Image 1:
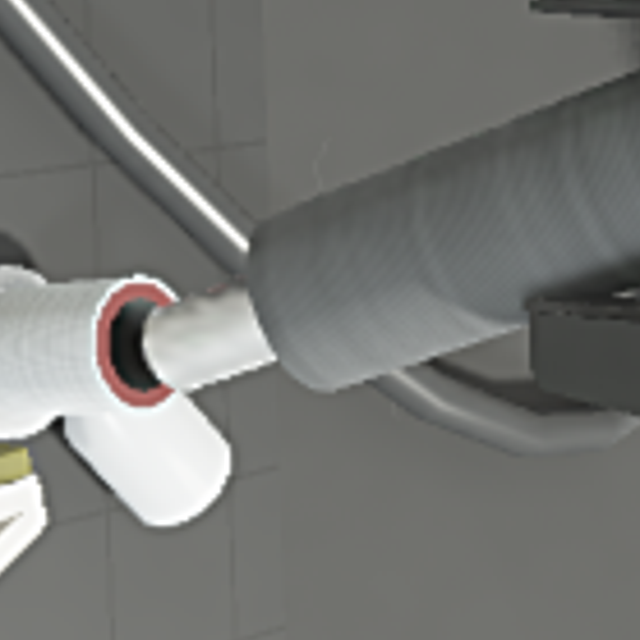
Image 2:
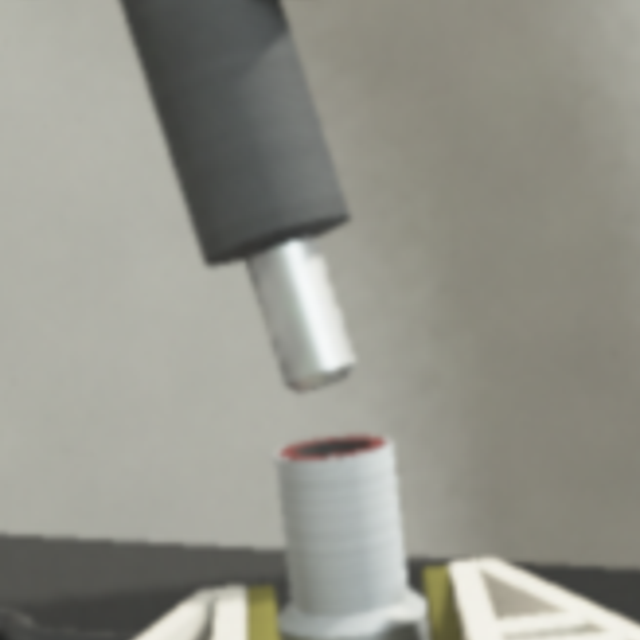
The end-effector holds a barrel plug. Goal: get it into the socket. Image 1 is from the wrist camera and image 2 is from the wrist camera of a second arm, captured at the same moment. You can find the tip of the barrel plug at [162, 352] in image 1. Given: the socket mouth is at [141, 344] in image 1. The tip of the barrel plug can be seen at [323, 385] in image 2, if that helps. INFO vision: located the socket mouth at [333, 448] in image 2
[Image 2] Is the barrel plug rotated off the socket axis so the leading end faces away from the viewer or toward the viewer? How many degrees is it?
toward, 13°
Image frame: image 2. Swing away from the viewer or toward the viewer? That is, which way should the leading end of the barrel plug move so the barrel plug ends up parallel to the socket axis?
away
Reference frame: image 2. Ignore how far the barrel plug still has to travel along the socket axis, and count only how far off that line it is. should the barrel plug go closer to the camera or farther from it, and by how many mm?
farther from the camera, 3.4 mm
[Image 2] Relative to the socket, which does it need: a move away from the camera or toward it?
away
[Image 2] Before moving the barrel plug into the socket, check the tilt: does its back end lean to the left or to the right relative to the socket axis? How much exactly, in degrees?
left, 12°
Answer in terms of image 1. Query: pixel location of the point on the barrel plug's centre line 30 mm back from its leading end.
[576, 202]
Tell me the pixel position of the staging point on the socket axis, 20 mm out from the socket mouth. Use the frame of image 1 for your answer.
[373, 333]
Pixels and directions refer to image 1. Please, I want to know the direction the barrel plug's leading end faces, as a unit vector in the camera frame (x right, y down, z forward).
[-0.75, 0.34, 0.57]
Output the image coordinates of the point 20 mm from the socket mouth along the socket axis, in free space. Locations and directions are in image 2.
[303, 180]
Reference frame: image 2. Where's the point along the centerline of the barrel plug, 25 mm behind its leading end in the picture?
[218, 57]
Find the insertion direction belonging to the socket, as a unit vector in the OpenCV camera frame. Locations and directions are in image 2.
[0.10, 0.96, 0.27]
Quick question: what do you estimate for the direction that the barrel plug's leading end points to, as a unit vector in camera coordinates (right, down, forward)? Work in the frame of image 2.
[0.31, 0.95, 0.05]
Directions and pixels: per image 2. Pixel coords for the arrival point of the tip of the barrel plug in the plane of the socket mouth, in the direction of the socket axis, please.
[331, 457]
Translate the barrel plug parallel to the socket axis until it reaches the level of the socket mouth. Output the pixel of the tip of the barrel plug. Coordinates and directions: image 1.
[104, 355]
